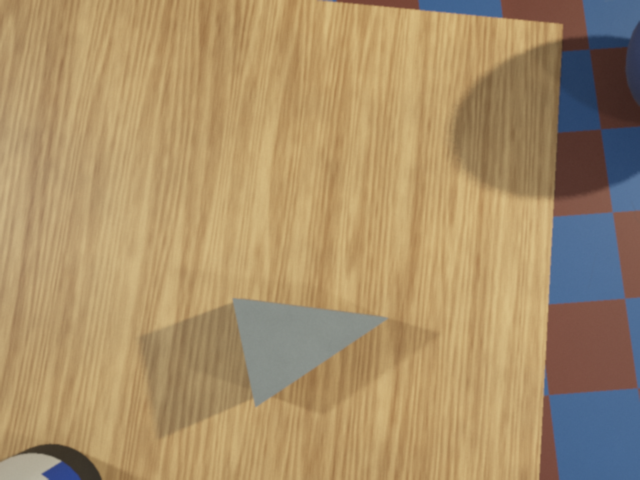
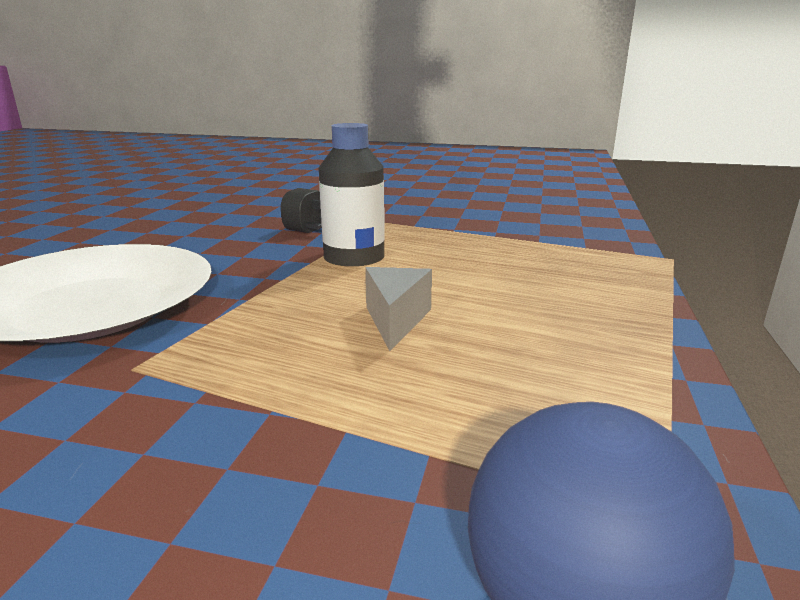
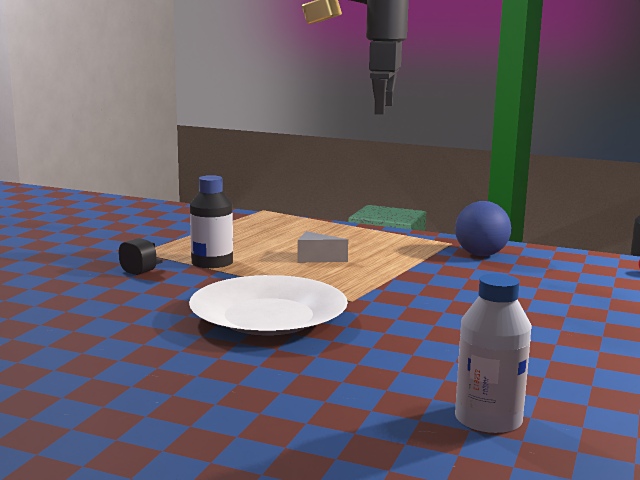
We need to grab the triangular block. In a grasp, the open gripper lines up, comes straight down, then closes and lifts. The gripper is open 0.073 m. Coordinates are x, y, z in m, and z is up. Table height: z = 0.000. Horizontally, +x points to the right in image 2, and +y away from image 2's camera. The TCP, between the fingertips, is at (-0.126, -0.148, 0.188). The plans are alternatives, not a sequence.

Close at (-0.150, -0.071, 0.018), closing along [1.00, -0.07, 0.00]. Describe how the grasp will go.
It's held firmly, and lifts cleanly.

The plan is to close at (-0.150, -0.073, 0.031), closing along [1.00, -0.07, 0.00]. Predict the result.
A finger catches its edge, and pushes it aside.

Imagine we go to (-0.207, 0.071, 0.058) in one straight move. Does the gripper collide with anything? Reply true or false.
true

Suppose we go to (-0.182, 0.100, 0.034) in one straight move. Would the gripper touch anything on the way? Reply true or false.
true

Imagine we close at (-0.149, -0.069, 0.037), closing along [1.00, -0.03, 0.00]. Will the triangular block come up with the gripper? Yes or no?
No

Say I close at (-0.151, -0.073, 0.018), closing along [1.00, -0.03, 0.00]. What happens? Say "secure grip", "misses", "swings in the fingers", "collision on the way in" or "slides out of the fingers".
secure grip

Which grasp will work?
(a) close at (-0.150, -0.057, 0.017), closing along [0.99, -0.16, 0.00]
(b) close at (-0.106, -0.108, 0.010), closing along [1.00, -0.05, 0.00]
(a)

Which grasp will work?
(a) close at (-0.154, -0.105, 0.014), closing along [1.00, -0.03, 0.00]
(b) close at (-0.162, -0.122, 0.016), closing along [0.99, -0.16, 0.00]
(a)

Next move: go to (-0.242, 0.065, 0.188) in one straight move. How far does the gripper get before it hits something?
All the way

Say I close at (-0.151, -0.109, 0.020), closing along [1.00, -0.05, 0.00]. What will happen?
It's held firmly, and lifts cleanly.
